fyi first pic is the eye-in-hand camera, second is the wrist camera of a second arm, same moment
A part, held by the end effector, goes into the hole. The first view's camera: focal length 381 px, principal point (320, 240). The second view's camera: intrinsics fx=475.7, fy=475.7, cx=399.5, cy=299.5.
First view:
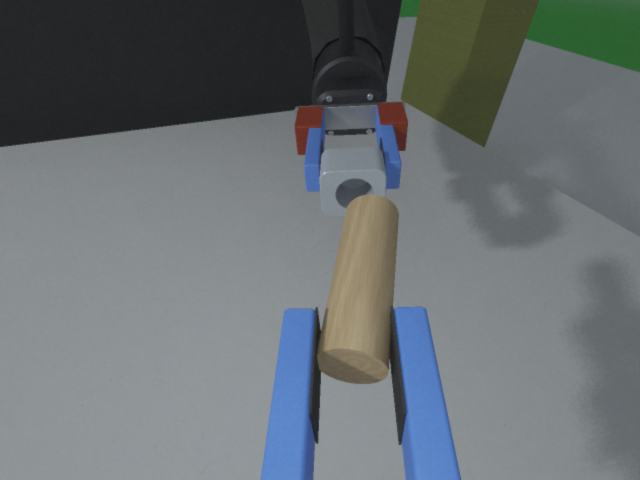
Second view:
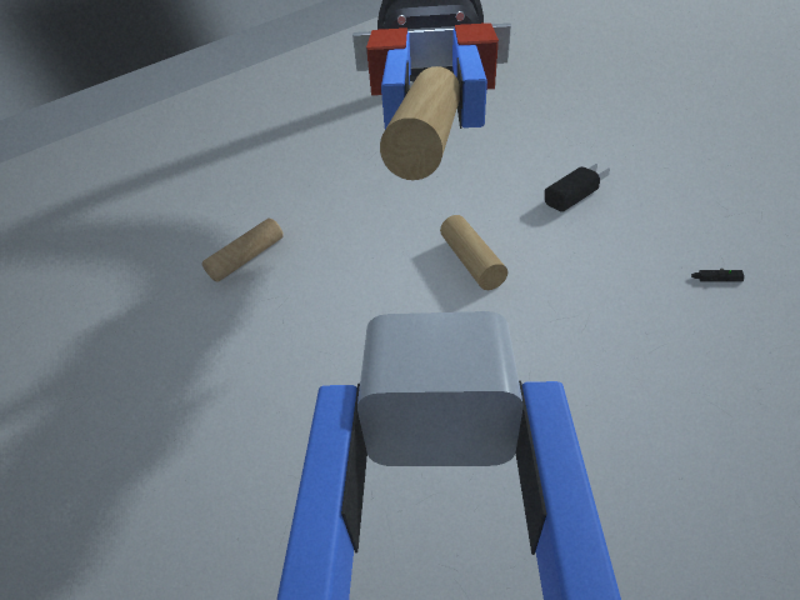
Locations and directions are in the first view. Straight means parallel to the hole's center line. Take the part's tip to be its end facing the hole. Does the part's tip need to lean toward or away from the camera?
It needs to lean away from the camera.

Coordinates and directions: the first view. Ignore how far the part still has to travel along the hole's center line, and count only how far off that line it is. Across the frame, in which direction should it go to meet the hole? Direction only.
left

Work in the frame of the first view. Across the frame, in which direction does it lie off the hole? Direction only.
right

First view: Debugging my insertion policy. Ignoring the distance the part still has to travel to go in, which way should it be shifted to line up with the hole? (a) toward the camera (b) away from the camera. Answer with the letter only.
b

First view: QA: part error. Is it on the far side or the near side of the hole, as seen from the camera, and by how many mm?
Near side, 35.2 mm

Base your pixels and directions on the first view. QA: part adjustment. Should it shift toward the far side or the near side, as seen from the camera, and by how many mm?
Far side, 35.2 mm

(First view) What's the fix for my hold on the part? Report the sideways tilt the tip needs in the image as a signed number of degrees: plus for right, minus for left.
-9°
